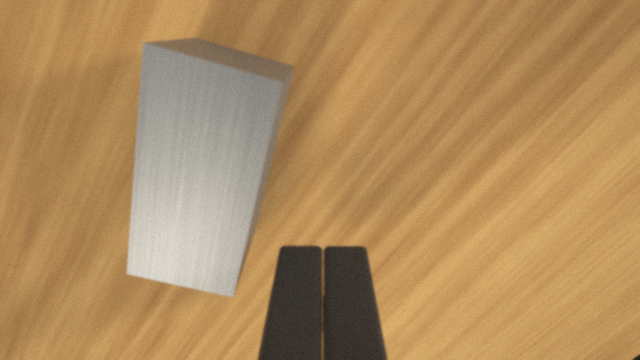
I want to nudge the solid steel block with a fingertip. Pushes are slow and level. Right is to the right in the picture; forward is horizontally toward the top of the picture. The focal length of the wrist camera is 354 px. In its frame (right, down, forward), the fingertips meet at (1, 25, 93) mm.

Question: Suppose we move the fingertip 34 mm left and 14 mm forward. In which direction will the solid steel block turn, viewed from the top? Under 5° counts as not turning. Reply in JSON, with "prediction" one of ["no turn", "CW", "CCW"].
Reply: {"prediction": "CW"}

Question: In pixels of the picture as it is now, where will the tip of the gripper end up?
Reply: (184, 230)

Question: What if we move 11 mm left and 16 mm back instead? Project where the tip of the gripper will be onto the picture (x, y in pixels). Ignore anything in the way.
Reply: (284, 322)

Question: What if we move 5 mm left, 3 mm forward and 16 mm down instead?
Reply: (306, 234)
